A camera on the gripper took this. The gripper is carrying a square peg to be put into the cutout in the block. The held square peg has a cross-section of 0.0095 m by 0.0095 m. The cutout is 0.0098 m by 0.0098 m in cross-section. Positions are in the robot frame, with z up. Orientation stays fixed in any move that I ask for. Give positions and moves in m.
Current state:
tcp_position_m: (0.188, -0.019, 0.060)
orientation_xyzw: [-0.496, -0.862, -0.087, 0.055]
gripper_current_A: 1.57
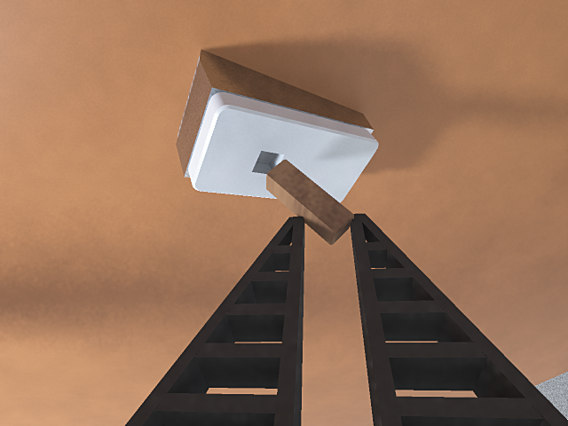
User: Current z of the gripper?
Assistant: 0.060
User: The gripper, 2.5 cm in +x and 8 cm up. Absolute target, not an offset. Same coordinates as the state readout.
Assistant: (0.213, -0.019, 0.140)
